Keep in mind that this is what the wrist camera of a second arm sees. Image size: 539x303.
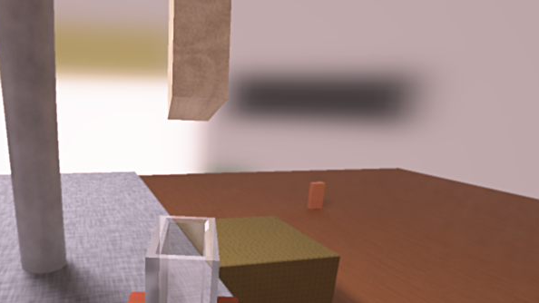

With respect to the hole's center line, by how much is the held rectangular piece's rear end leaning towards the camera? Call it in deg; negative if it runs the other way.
-12
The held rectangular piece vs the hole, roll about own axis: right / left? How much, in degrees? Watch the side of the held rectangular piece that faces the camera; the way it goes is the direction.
Right, 7 degrees
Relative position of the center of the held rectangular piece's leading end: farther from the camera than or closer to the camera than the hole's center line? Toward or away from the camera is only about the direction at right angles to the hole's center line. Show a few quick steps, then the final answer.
Leading end at [192, 110], hole at [185, 234]
Gap along the axis ≈ 32.0 mm
Pushed straight in, it lands at [187, 245]
Its miss has a component of 10.5 px closer to the camera
Scale that way ≈ 1.36 px/mm
Offset = 10.5 / 1.36 = 7.7 mm
Final answer: Closer
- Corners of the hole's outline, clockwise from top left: [169, 218], [205, 220], [205, 254], [159, 252]
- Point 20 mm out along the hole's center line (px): [187, 159]
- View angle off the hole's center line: 70 degrees
